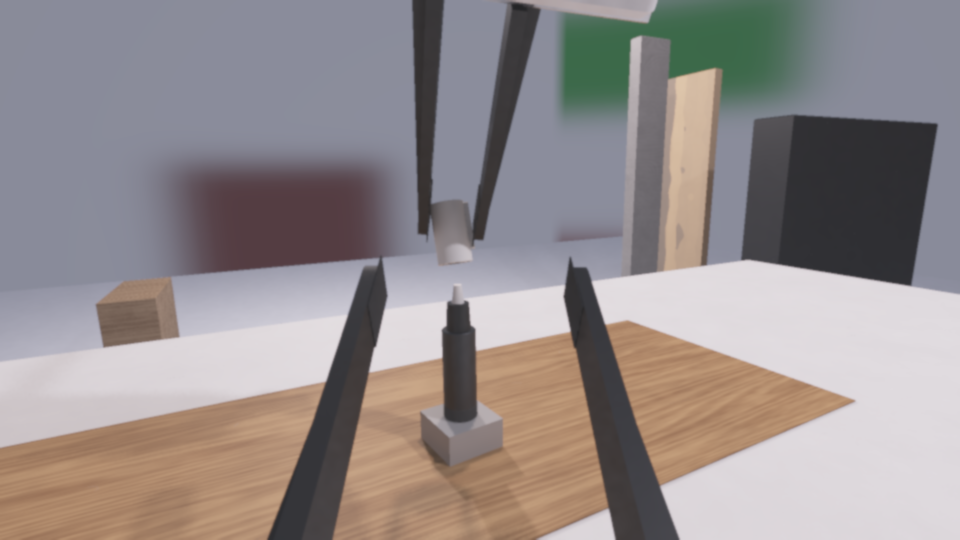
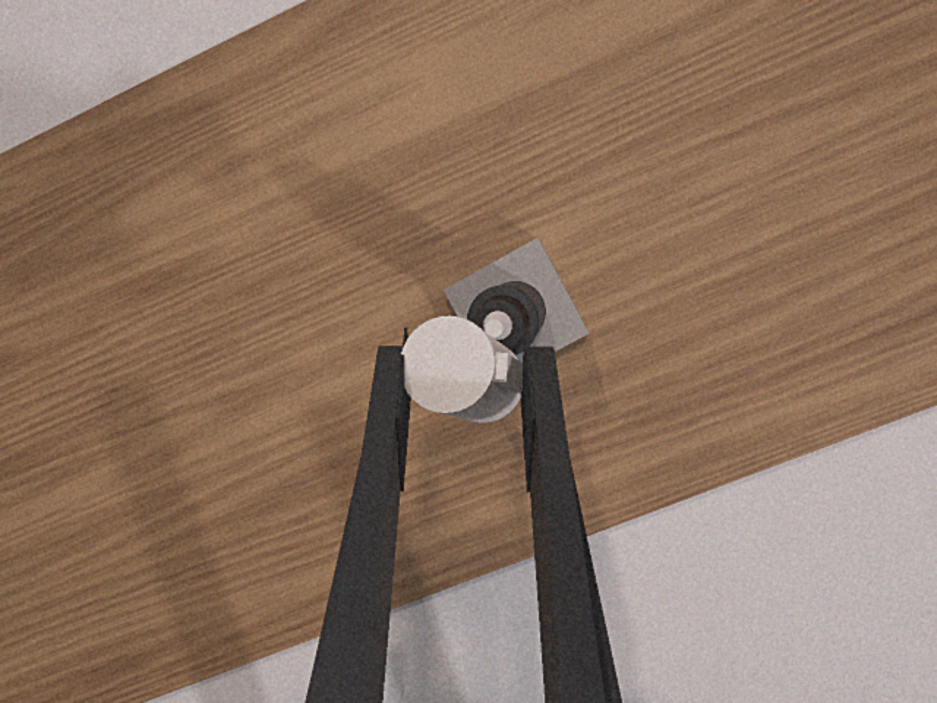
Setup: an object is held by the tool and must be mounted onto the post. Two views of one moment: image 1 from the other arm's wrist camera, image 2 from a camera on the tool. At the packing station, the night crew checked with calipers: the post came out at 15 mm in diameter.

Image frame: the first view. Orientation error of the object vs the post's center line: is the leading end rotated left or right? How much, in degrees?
7° right
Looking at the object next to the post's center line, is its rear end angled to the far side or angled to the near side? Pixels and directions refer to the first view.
Far side
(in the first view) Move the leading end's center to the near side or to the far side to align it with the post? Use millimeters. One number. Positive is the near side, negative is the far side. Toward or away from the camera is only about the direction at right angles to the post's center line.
-11.4
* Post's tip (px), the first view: (457, 284)
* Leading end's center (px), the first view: (455, 263)
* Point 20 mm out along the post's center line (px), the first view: (456, 250)
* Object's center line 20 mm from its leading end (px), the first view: (450, 227)
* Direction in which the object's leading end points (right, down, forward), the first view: [0.15, 0.99, -0.03]
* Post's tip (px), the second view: (493, 328)
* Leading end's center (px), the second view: (483, 381)
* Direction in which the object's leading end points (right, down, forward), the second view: [0.24, 0.14, 0.96]
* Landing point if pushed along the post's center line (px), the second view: (489, 373)
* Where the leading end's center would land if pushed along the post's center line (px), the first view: (456, 289)
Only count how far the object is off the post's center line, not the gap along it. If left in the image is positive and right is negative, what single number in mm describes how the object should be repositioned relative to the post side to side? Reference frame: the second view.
-1.0 mm
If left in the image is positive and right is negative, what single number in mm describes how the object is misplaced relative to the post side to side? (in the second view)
+1.0 mm
